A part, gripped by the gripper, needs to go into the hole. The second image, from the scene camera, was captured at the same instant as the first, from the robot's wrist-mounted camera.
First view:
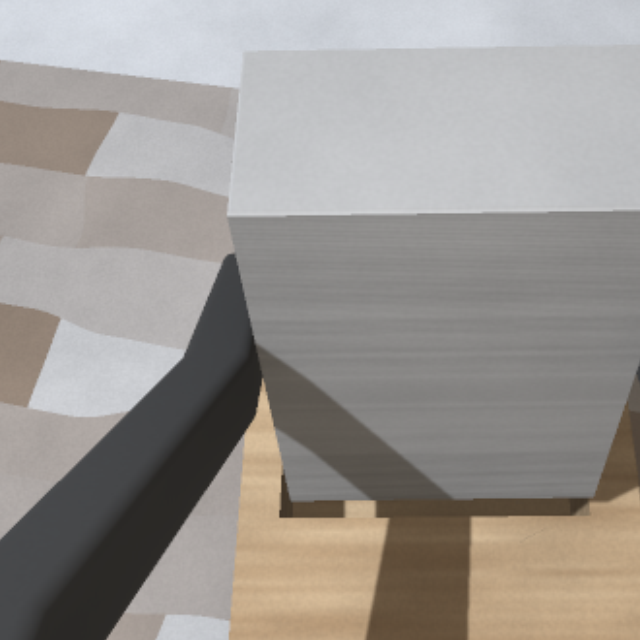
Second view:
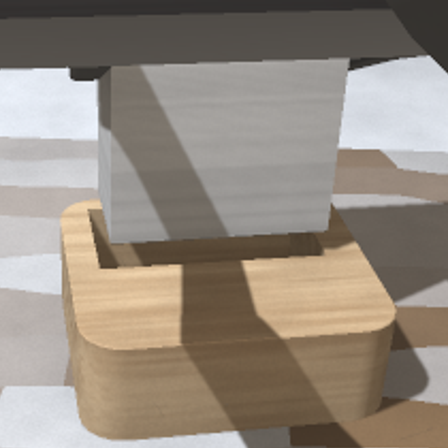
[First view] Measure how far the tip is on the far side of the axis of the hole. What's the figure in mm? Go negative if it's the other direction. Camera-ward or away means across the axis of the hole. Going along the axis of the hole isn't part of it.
-0.9

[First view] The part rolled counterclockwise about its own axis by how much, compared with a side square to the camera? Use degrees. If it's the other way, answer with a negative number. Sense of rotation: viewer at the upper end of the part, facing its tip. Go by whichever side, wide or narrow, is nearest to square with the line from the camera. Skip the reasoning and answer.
+4

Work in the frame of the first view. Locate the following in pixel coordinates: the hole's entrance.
(432, 442)

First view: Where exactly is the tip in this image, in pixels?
(439, 431)

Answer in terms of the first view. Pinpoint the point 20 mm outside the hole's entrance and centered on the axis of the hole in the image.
(434, 394)

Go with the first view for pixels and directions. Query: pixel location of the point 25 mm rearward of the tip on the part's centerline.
(442, 368)

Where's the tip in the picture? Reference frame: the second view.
(209, 211)

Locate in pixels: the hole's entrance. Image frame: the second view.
(203, 231)

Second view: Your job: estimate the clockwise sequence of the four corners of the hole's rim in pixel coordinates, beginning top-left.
(87, 209), (294, 198), (326, 255), (99, 269)

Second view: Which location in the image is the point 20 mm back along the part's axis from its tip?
(213, 144)

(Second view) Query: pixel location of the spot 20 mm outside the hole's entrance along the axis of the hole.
(207, 165)

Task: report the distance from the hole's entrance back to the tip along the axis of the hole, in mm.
6.5

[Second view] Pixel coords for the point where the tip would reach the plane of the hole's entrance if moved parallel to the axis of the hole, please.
(208, 233)

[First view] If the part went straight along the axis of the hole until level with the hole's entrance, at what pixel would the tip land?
(438, 446)
